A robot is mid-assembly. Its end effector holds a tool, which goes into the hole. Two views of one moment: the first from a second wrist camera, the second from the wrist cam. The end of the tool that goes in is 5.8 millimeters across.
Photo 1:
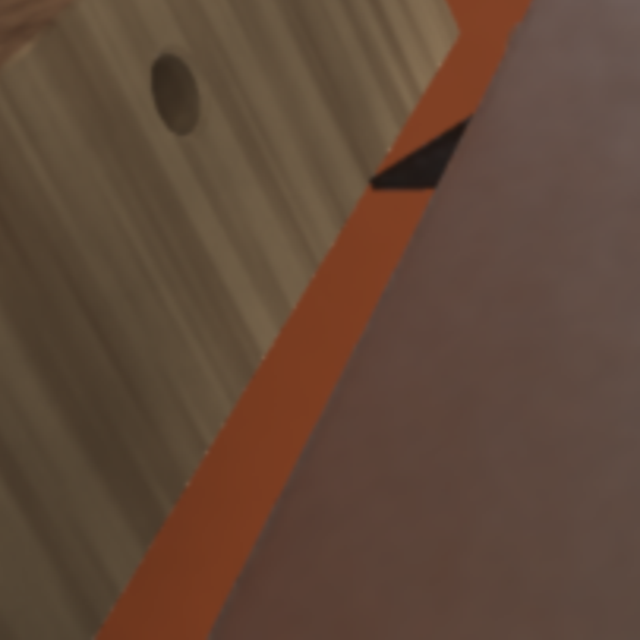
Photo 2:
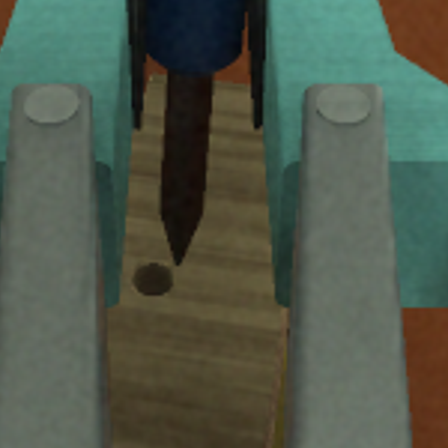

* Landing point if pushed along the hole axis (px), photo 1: (157, 238)
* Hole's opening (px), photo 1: (181, 92)
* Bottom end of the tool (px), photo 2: (177, 263)
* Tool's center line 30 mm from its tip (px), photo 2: (191, 66)
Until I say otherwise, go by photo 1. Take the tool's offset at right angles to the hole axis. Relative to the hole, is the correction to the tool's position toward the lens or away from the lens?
Away from the lens
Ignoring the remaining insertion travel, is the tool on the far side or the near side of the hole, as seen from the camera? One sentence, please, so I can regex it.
It is on the near side.
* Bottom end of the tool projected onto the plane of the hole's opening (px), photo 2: (178, 341)
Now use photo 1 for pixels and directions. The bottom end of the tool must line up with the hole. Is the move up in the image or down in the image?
Up
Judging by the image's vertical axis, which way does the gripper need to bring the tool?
Up
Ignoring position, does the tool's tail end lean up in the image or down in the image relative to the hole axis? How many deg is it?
Up, 2°
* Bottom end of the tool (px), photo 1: (372, 184)
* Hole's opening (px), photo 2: (153, 277)
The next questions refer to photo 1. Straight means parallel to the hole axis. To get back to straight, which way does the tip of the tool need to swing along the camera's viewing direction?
Away from the camera
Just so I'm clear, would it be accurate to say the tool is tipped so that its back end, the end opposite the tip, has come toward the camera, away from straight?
No
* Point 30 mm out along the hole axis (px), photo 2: (148, 125)
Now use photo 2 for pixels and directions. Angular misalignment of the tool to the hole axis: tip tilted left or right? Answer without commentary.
Left
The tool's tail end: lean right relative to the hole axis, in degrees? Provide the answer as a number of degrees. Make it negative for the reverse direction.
4
